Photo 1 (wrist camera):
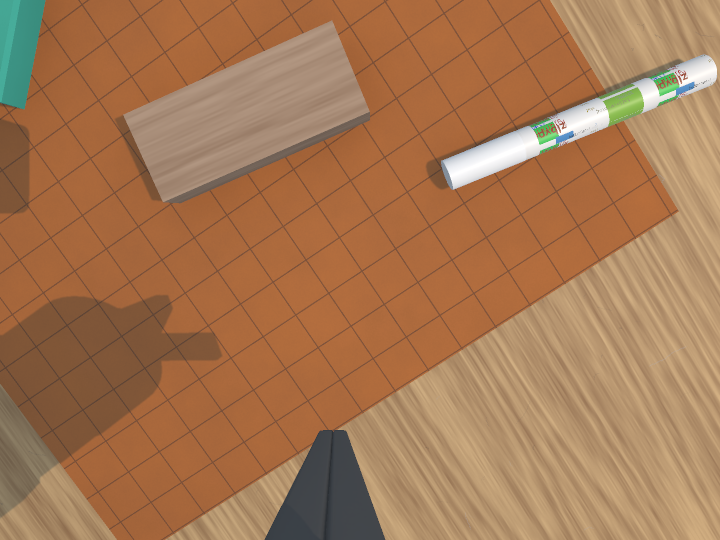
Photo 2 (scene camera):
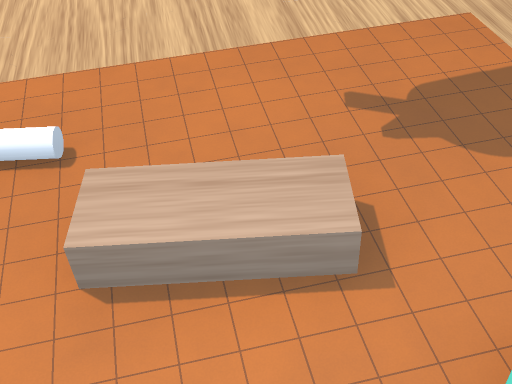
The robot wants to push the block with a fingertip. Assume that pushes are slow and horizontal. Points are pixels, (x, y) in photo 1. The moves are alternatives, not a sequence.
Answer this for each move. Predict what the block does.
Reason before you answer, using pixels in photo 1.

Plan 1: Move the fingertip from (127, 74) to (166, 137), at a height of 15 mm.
Center of mass: (251, 117)
Looking along the push, its line passes 42 mm right of the center of mass.
Pushing on the right turns it counterclockwise.
Answer: It slides, and turns counterclockwise by about 20° (seen from above).

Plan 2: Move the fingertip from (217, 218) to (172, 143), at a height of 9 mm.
Center of mass: (251, 117)
Looking along the push, its line passes 43 mm left of the center of mass.
Pushing on the left turns it clockwise.
Answer: It slides, and turns clockwise by about 25° (seen from above).

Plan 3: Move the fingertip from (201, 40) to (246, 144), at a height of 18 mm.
Center of mass: (251, 117)
Looking along the push, its line passes 7 mm right of the center of mass.
Pushing on the right turns it counterclockwise.
Answer: It slides, and turns counterclockwise by about 30° (seen from above).

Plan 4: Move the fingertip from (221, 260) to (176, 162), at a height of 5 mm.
Center of mass: (251, 117)
Looking along the push, its line passes 47 mm left of the center of mass.
Pushing on the left turns it clockwise.
Answer: It slides, and turns clockwise by about 15° (seen from above).

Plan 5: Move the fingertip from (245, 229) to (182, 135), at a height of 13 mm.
Center of mass: (251, 117)
Looking along the push, its line passes 35 mm left of the center of mass.
Pushing on the left turns it clockwise.
Answer: It slides, and turns clockwise by about 25° (seen from above).
